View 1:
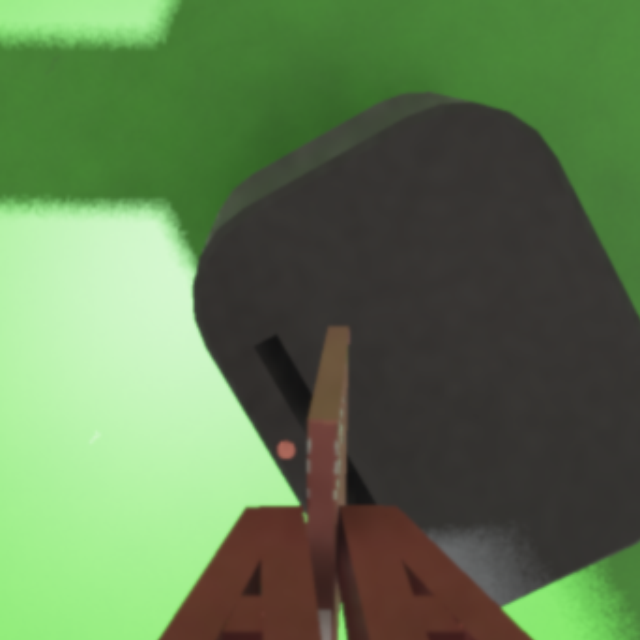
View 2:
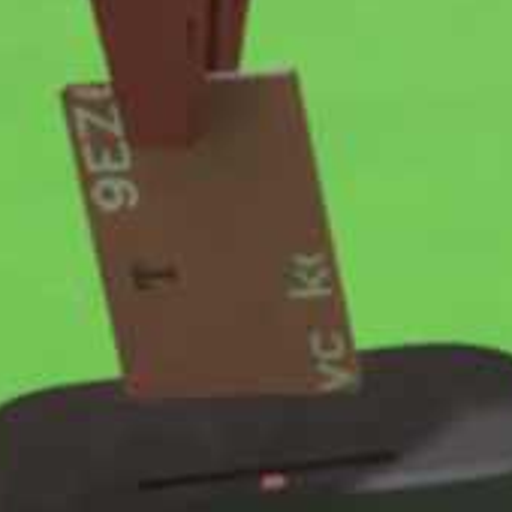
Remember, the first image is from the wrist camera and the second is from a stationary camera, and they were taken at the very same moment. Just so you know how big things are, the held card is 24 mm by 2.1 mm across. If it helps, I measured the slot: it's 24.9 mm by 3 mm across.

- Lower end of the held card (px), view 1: (336, 438)
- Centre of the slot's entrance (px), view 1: (319, 432)
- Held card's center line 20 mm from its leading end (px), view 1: (327, 516)
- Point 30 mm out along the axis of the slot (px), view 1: (333, 581)
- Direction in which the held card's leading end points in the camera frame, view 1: [0.14, -0.11, 0.98]
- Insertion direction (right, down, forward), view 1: [0.04, -0.20, 0.98]
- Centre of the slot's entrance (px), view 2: (268, 471)
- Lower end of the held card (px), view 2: (244, 393)
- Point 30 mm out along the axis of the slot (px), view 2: (240, 166)
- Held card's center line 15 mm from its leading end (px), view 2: (212, 247)
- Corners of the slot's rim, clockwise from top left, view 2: (136, 481), (394, 451), (399, 460), (140, 490)
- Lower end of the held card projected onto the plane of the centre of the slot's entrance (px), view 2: (251, 464)
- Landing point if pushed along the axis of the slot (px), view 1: (332, 412)
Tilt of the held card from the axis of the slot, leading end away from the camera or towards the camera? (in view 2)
Away
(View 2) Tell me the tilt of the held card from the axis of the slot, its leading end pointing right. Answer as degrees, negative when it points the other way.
7
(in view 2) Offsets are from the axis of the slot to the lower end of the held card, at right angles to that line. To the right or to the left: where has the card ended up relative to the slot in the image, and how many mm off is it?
To the left, 1.5 mm
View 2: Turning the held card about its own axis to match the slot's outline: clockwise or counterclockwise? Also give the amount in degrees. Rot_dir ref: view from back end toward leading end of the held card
30° counterclockwise
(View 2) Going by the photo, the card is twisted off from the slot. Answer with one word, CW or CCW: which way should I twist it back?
CCW
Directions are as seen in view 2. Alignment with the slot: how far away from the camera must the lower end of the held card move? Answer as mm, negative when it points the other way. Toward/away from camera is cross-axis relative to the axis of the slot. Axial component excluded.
-2.3
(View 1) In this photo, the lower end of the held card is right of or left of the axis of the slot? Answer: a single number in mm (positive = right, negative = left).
1.8
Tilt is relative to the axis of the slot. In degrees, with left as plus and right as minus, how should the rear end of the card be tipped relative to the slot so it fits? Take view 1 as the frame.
-5°
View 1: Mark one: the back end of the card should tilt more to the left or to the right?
right
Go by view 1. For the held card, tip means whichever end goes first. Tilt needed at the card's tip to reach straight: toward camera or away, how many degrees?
Toward, 6°
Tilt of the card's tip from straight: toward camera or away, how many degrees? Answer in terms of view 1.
Away, 6°
